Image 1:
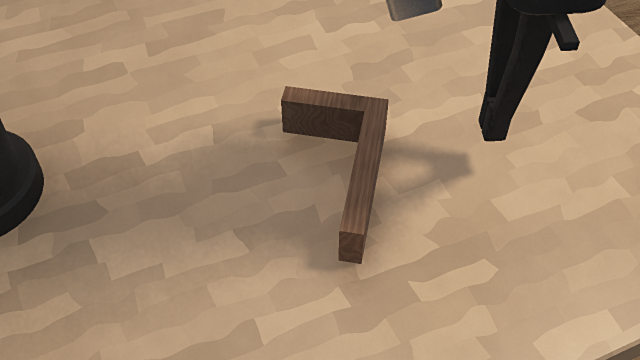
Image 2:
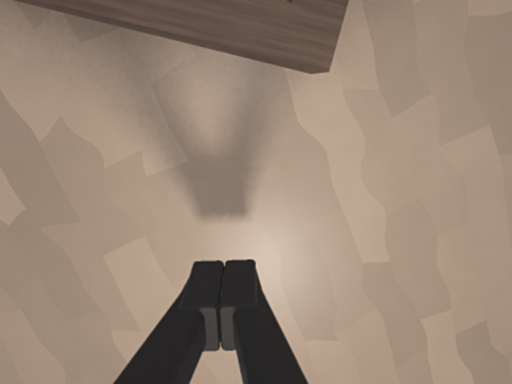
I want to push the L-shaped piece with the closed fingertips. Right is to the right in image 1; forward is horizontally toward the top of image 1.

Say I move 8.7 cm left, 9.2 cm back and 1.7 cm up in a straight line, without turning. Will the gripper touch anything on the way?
No
